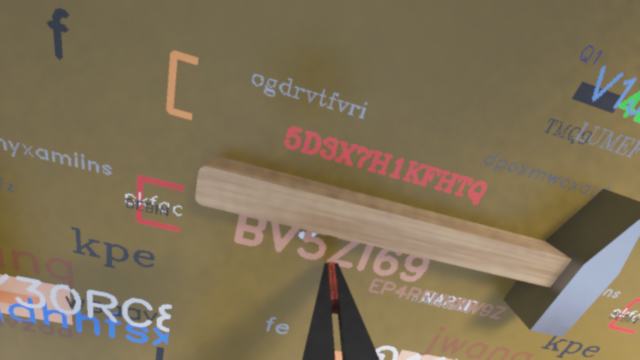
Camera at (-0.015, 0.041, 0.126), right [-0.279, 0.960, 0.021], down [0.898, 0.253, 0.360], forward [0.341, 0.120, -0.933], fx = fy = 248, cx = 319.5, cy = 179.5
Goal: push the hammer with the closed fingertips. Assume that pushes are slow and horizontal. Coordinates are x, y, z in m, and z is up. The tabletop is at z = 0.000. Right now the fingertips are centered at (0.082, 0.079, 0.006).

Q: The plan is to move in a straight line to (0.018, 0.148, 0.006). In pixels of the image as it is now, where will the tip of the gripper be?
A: (485, 203)

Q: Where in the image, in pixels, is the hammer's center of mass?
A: (543, 268)

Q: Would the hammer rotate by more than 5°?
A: Yes.
